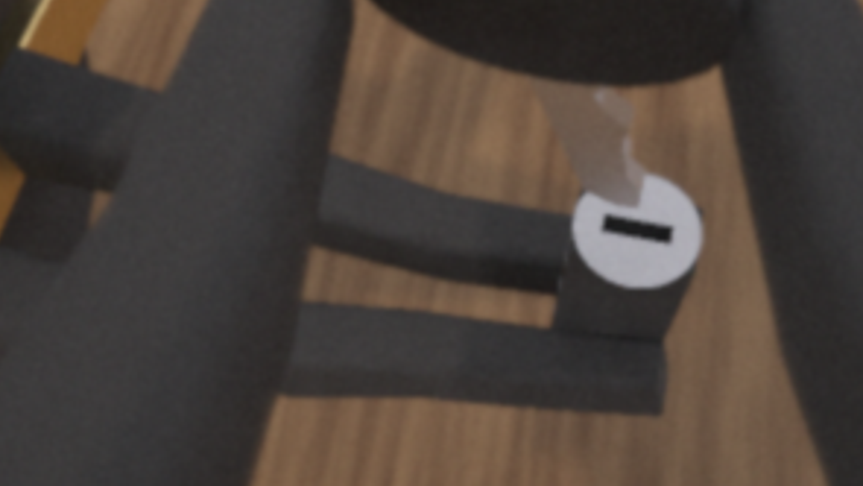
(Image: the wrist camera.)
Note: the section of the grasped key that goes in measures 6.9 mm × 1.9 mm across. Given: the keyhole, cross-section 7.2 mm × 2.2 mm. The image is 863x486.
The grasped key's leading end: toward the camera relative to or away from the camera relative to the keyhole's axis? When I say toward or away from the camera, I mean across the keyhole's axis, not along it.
toward
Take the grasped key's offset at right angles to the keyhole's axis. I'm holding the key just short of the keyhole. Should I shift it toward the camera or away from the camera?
I should shift it away from the camera.
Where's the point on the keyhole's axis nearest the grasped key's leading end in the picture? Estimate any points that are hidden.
[655, 175]
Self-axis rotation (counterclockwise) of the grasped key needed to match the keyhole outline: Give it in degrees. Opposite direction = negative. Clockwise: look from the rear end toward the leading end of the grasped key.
2
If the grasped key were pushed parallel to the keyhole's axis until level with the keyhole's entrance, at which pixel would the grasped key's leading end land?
[613, 249]
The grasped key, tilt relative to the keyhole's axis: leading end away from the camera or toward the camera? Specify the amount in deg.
away, 12°
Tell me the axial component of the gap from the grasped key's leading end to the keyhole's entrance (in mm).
12.0 mm
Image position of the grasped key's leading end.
[629, 197]
